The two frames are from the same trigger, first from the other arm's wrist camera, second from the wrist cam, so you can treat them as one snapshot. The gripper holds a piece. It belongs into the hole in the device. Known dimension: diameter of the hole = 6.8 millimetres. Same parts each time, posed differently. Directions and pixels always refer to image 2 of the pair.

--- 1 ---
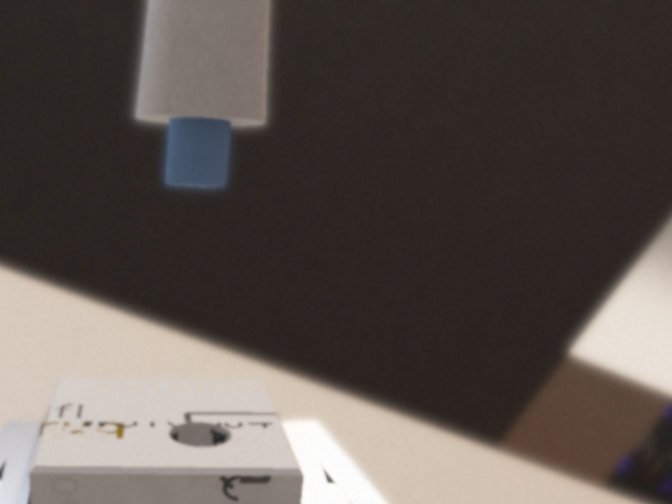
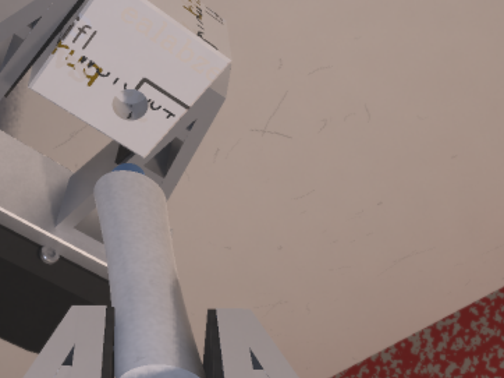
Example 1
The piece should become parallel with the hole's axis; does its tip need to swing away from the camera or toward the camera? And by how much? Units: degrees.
toward, 5 deg
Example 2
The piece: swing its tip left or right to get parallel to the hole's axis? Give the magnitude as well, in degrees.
right, 7 deg
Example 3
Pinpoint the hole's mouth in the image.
x=130, y=105
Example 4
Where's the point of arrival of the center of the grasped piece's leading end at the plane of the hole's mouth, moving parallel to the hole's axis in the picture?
x=130, y=94
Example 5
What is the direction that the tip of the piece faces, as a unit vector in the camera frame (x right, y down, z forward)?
[-0.10, -0.65, 0.76]
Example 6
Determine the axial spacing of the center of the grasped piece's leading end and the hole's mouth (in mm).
25.3 mm

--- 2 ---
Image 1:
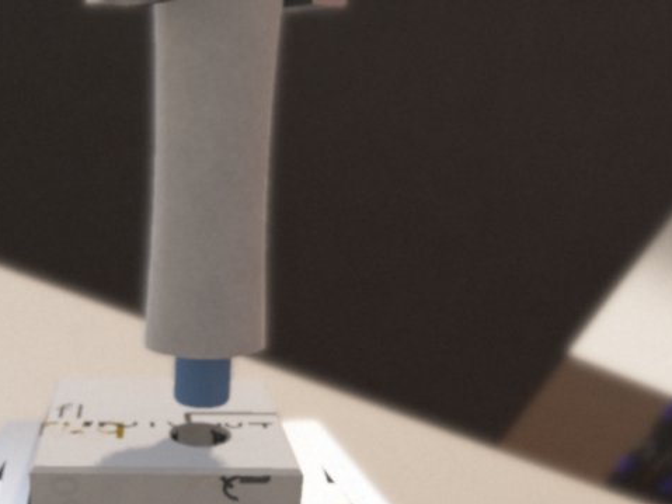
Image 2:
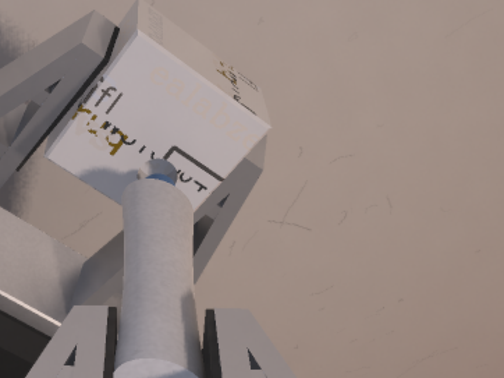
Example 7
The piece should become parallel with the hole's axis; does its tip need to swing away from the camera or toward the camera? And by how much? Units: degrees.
0 deg
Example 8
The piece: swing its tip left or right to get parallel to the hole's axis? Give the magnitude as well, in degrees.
0 deg
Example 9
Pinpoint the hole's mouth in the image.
x=157, y=176
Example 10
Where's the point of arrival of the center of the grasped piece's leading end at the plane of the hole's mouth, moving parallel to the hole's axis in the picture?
x=157, y=176
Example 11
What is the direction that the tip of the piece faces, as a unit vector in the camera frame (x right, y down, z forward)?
[0.02, -0.60, 0.80]
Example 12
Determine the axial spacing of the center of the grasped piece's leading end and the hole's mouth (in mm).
4.1 mm

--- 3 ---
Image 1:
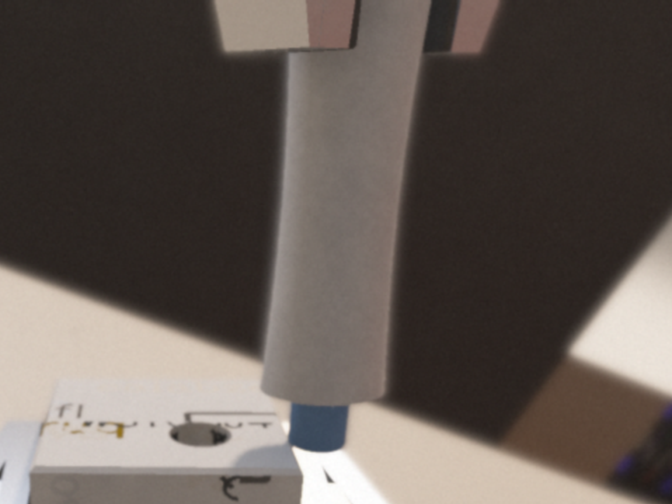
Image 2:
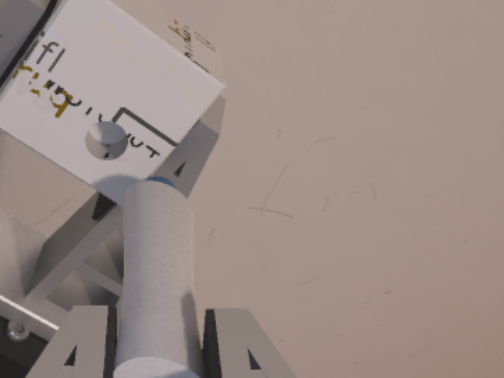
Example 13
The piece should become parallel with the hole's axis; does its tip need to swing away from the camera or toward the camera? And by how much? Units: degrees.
toward, 1 deg
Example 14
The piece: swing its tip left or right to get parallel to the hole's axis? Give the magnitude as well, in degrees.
0 deg
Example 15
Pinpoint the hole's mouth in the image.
x=106, y=141
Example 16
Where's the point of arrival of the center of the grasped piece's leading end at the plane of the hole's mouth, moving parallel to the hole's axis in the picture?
x=157, y=190
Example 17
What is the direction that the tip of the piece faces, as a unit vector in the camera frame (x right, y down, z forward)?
[0.02, -0.59, 0.81]
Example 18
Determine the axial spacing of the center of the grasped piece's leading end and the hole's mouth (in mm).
0.2 mm

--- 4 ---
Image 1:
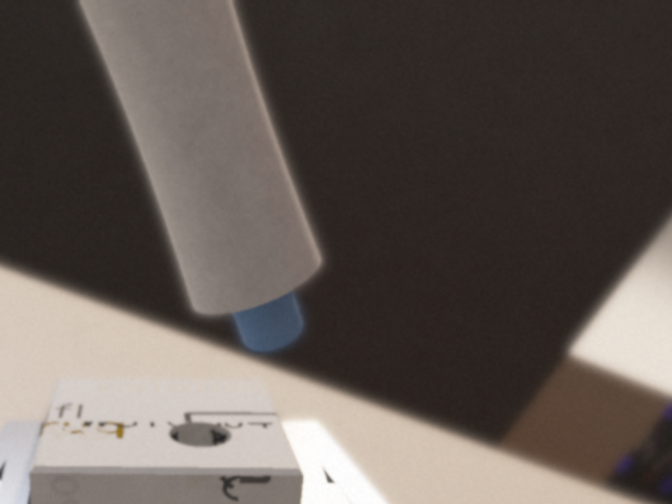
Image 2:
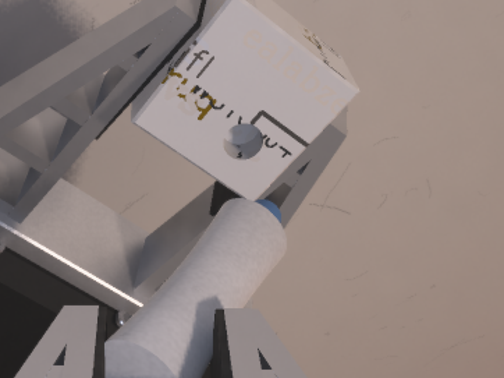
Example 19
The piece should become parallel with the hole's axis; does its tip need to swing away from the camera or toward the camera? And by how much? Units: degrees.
toward, 12 deg
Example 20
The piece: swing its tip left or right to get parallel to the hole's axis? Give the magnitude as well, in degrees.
left, 23 deg
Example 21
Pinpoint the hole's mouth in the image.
x=243, y=141
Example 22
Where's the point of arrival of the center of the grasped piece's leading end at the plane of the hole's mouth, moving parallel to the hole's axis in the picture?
x=255, y=178
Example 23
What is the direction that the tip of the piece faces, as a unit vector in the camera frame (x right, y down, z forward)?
[0.44, -0.48, 0.76]
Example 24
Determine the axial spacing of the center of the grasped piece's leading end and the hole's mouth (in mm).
12.2 mm
